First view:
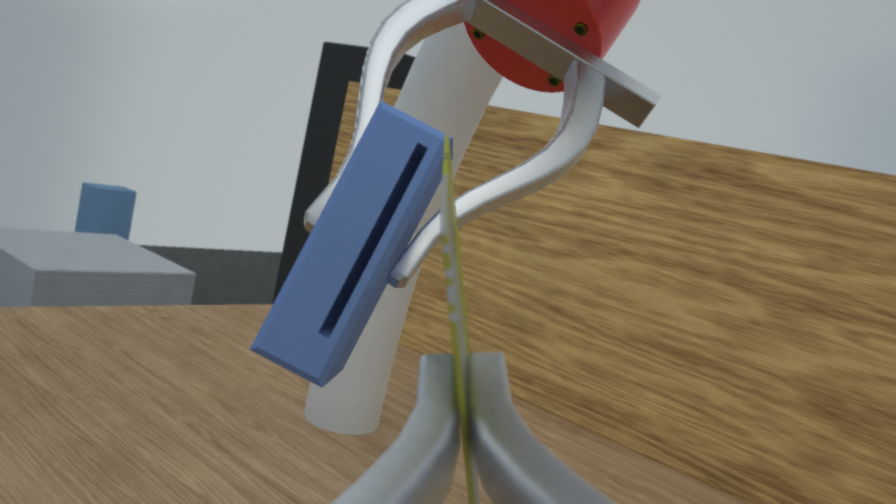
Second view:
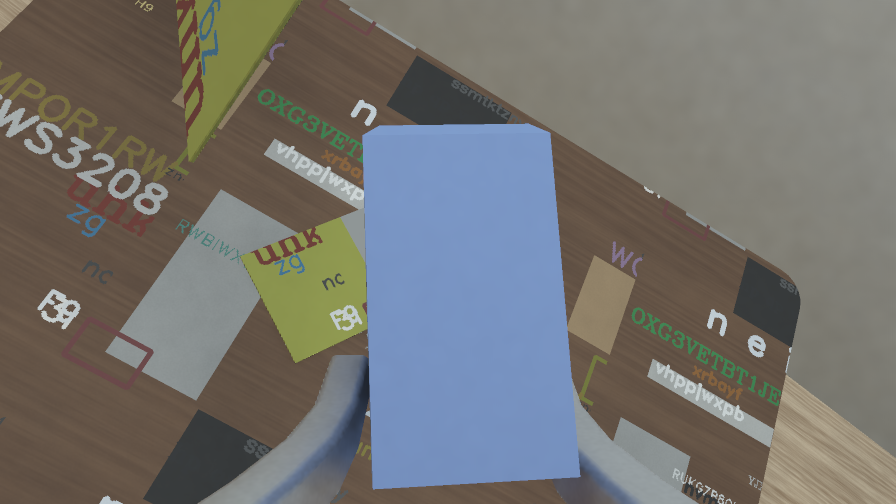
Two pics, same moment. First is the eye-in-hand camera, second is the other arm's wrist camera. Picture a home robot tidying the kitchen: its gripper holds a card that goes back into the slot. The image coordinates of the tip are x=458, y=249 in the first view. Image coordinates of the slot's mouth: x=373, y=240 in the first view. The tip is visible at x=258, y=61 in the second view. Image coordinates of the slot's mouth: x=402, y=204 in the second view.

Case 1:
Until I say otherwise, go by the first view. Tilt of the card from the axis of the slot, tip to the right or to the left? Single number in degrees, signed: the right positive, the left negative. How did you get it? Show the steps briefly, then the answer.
Tip at x=458, y=249
50 mm back along its center line: x=460, y=324
If it were straight, that would be at x=459, y=241
The difference has a component of 1.3 px to the right
At about 5.71 px/mm, that's 1.3 / 5.71 = 0.2 mm
Its back end leans asin(0.2 / 50) = 0° that way
=> 0

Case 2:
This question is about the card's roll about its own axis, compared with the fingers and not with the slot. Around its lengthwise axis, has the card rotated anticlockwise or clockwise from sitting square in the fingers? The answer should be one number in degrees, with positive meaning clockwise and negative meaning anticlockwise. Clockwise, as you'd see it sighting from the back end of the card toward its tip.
-4

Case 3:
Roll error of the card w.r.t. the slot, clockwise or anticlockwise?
anticlockwise

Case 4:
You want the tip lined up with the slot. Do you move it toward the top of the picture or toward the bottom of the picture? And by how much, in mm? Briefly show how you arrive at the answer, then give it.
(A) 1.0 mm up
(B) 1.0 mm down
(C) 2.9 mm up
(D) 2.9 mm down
Tip at x=458, y=249, slot at x=373, y=240
Gap along the axis ≈ 20.5 mm
Pushed straight in, it lands at x=457, y=251
Its miss has a component of 11.2 px toward the bottom of the picture
Scale that way ≈ 3.82 px/mm
Offset = 11.2 / 3.82 = 2.9 mm
=> C

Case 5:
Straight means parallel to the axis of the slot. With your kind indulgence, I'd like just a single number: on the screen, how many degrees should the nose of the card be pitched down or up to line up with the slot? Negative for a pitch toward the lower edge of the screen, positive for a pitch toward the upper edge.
-17°

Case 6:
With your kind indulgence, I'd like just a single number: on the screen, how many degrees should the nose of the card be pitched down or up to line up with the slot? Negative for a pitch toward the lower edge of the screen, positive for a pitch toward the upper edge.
-17°

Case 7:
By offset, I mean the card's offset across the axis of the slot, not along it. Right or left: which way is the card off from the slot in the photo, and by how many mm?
Right, 22.1 mm

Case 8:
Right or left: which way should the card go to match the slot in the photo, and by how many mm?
Left, 22.1 mm
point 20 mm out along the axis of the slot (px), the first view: x=364, y=236
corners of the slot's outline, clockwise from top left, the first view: x=417, y=142, x=428, y=147, x=328, y=338, x=318, y=332
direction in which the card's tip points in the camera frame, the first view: [0.00, -0.27, 0.96]
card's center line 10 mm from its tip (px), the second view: x=252, y=13
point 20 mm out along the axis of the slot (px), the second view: x=397, y=86
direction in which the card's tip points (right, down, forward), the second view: [0.21, 0.86, -0.46]
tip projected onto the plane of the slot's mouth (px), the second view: x=258, y=192

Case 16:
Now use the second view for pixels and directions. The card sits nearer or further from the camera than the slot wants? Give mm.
Nearer, 6.8 mm.

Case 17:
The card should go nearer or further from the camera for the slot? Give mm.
Further, 6.8 mm.
